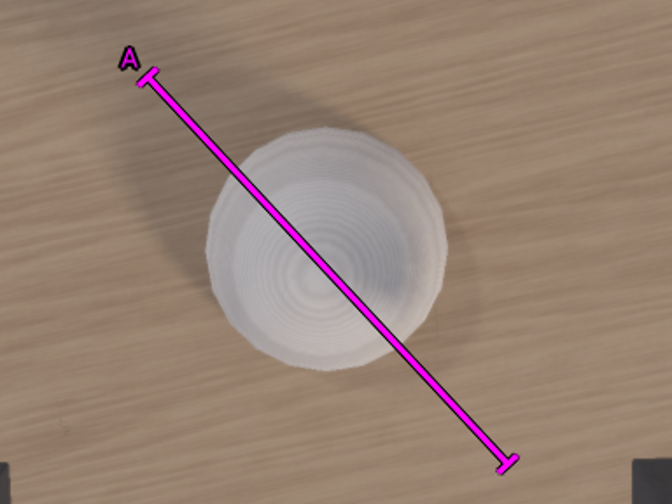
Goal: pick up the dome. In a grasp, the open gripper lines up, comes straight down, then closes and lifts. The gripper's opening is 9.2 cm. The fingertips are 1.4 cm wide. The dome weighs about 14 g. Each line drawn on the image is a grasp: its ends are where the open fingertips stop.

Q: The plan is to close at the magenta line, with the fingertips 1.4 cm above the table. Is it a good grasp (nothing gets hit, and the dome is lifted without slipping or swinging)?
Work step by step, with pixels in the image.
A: Open fingertips: (147, 77) and (507, 464)
Way in: clear.
The fingers overlap it by 0.8 cm from their tips.
They meet a corner or a slope.
That's too steep for friction to hold.
Answer: No.
